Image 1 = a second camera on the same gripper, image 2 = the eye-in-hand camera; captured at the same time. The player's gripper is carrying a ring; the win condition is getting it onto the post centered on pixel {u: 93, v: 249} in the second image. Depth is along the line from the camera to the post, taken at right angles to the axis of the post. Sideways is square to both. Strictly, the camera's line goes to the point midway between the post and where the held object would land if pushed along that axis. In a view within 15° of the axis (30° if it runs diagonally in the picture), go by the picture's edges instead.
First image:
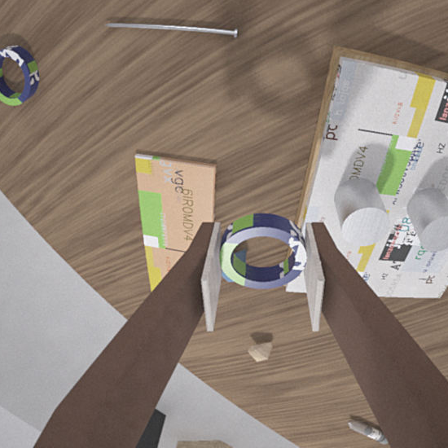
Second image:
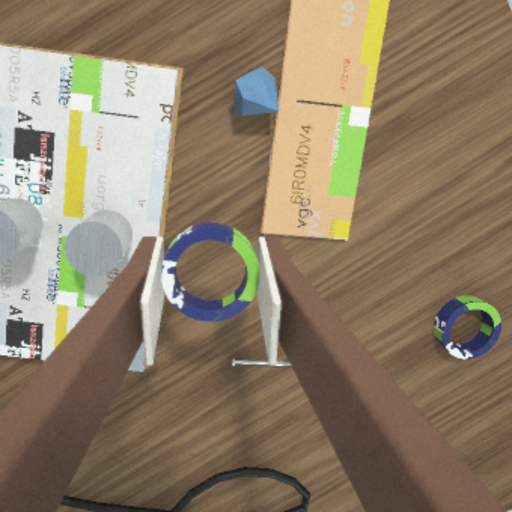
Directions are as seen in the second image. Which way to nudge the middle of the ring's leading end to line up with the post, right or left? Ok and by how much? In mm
Left, 38.9 mm
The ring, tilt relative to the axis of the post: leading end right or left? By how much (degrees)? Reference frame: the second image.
0 deg
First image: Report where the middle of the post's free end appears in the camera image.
(366, 227)
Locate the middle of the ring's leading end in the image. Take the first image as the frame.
(262, 245)
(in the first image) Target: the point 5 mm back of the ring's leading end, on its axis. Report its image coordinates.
(262, 255)
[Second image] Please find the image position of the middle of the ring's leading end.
(210, 267)
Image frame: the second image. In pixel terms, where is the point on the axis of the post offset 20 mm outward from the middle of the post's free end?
(75, 267)
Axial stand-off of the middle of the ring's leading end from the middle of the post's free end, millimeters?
12.6 mm
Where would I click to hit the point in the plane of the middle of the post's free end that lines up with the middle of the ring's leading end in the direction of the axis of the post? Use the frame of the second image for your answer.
(210, 256)
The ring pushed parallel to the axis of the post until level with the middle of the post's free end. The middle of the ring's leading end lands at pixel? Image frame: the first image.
(262, 223)
